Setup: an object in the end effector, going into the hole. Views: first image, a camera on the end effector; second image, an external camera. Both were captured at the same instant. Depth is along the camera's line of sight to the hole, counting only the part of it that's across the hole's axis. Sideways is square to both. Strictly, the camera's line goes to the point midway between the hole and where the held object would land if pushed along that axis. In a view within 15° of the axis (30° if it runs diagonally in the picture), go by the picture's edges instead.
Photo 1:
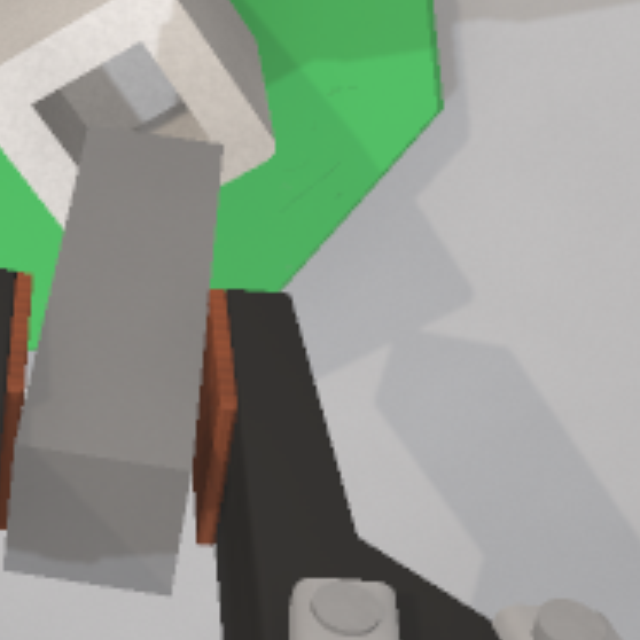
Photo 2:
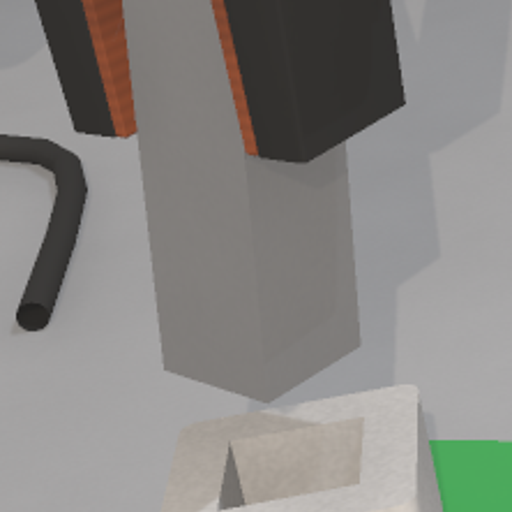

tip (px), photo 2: [263, 358]

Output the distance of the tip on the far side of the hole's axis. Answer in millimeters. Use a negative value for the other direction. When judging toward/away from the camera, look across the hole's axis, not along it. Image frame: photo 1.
2.4

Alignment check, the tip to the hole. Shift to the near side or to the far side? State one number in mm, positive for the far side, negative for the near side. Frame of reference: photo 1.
-2.4
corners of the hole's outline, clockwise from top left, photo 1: [30, 104], [141, 40], [210, 138], [101, 199]
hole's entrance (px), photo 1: [121, 121]
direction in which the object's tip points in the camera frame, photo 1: [0.11, -0.51, 0.85]
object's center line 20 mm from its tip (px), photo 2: [247, 181]
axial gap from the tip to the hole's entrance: 10.8 mm
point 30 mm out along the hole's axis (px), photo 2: [232, 201]
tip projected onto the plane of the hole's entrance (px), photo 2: [284, 447]
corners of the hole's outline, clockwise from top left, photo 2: [230, 441], [364, 416], [359, 483], [217, 511]

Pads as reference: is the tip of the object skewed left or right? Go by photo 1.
right

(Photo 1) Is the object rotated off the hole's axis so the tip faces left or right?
right
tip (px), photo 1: [148, 190]
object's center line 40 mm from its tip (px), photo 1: [105, 453]

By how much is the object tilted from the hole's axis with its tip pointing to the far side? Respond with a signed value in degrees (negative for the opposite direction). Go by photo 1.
-3

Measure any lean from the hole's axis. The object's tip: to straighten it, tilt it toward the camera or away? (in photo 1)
Away, by 3°.
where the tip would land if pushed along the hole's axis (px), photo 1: [146, 140]

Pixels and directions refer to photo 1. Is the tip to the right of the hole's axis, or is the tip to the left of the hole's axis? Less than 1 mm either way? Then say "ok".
right
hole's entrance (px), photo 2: [293, 462]
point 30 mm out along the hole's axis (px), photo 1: [124, 275]
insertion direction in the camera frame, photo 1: [0.00, -0.47, 0.88]

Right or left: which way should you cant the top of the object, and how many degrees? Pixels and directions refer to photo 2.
Left, 7 degrees
